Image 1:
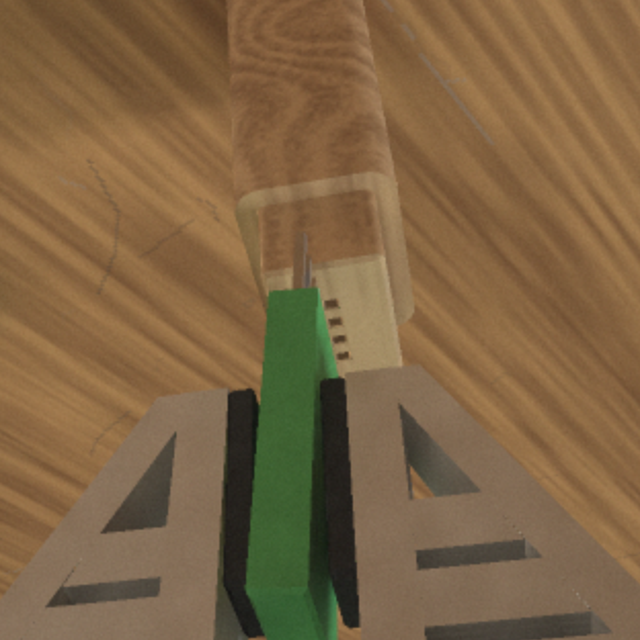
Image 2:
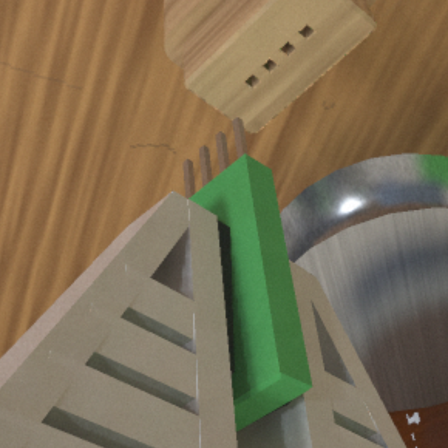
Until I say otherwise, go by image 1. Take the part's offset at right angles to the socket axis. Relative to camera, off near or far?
Near
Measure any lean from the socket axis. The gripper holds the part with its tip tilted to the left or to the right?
The tip is tilted to the right.
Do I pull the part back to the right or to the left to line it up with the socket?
right
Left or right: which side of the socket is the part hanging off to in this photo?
left
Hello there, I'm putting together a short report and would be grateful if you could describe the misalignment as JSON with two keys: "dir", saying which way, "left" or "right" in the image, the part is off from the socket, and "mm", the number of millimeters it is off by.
{"dir": "left", "mm": 2}
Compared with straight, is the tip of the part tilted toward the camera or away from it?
The tip is tilted 2.9° away from the camera.
